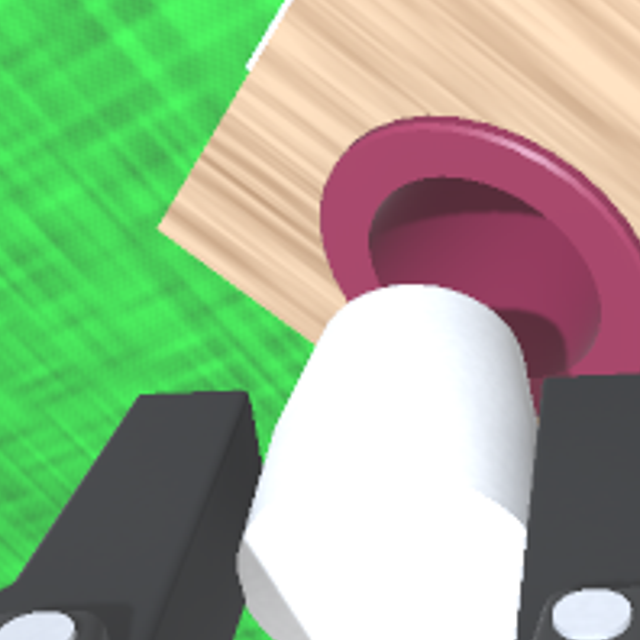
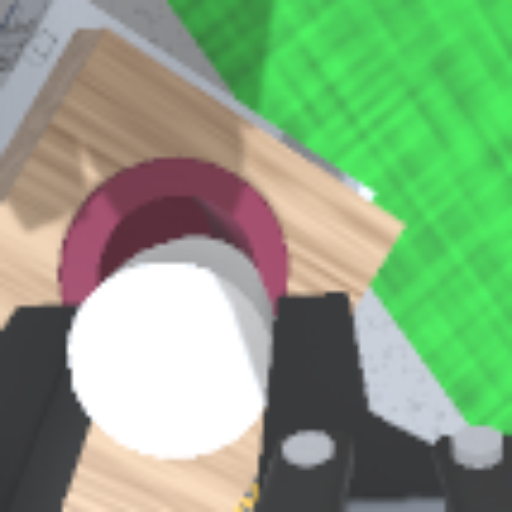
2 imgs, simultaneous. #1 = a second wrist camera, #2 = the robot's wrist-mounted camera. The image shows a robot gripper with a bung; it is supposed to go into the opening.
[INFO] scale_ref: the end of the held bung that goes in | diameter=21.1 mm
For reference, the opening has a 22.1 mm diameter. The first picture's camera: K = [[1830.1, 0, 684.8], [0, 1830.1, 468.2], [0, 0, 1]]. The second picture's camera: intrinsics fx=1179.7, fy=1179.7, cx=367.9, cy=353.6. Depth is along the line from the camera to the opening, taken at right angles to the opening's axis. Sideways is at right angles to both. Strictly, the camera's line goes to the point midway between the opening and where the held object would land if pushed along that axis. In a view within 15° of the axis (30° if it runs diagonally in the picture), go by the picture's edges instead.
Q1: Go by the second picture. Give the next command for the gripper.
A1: Tilt the bung's tail end 21° right and 4° up in the image, pivoting on its leading end. Move the bung 1.1 mm up in the image. Then slide it straight in.
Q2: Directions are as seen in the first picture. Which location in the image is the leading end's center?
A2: (421, 367)
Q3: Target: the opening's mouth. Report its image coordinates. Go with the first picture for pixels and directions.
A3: (483, 281)
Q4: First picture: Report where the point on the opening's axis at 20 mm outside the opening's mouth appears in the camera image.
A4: (380, 435)
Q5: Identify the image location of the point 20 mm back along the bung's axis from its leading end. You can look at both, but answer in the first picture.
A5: (399, 539)
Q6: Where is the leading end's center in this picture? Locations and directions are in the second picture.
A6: (200, 301)
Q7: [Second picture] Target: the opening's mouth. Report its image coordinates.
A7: (179, 275)
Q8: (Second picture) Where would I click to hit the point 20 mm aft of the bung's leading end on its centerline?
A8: (177, 349)
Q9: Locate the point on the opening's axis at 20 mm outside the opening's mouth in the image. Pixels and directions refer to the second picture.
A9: (215, 304)
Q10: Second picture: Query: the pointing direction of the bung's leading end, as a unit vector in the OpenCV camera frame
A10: [-0.01, -0.31, 0.95]
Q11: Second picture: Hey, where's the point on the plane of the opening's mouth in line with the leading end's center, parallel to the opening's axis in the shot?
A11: (177, 283)
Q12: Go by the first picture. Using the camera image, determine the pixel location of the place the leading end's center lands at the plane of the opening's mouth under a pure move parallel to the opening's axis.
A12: (484, 272)
